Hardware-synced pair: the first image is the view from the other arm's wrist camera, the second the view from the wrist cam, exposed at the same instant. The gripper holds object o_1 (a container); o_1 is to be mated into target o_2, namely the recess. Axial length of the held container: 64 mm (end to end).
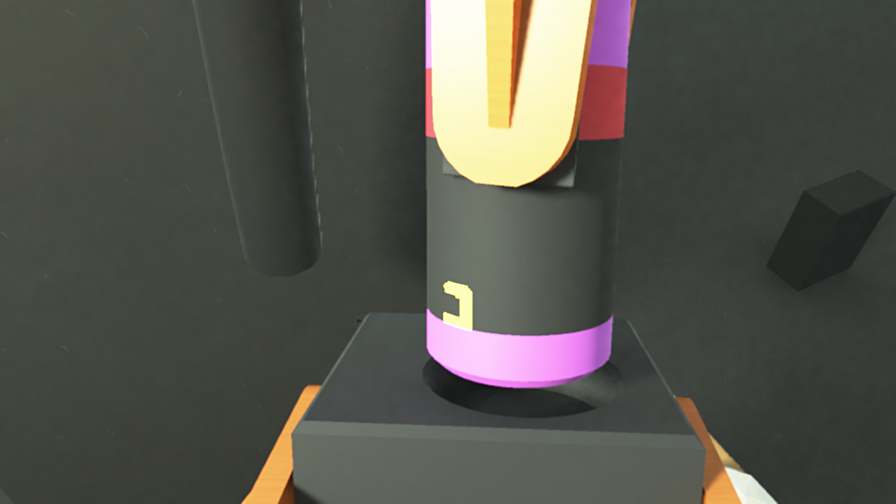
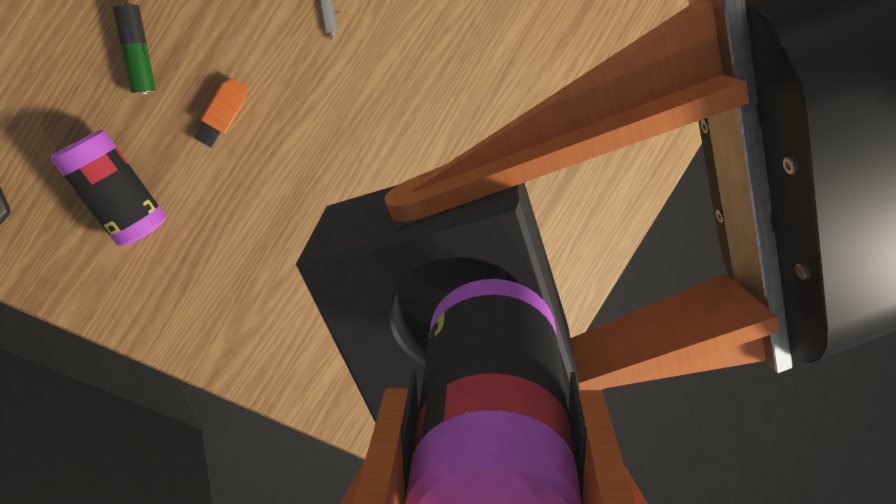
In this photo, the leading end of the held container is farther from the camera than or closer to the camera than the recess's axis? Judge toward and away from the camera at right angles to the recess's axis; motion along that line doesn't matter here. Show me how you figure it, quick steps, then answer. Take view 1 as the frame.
View 1: leading end at (517, 354), recess at (521, 372)
View 2: leading end at (492, 328), recess at (459, 318)
Let g be the gap along the axis, d the offset away from view 1's camera, and s the offset to the right in view 1
s ≈ -0.9 mm
In view 1 it looks 3.1 mm out along the axis: 0.92 g + 0.38 d = 3.1
In view 2 it looks 9.1 mm across the axis (right is positive): -0.94 d - 0.34 s = 9.1
Solving: g = 7.2 mm, d = -9.4 mm
So: Closer
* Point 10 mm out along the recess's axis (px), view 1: (523, 325)
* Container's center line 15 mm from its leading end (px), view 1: (519, 276)
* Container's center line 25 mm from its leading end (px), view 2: (492, 388)
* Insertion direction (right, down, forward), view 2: [0.05, -0.47, 0.88]
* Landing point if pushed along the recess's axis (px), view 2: (492, 313)
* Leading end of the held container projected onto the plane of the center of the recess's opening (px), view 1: (516, 391)
